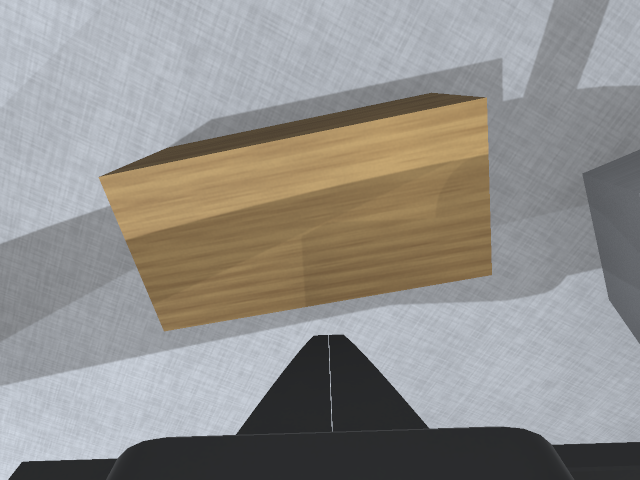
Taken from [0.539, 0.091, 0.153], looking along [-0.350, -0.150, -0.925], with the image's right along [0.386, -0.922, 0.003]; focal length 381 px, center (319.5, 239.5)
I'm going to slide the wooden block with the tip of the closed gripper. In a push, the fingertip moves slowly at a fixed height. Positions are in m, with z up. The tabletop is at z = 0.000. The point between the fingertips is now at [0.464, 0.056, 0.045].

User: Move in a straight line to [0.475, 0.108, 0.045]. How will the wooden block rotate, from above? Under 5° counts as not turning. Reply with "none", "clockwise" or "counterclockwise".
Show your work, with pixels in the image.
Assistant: The push goes from [328, 342] to [188, 262].
In the image, it goes mostly left.
The center of mass is at [308, 202]. Projected to the push's height, it's at [306, 221].
The push's line passes below the center of mass.
Pushing left, below the center of mass, turns it clockwise.
Answer: clockwise
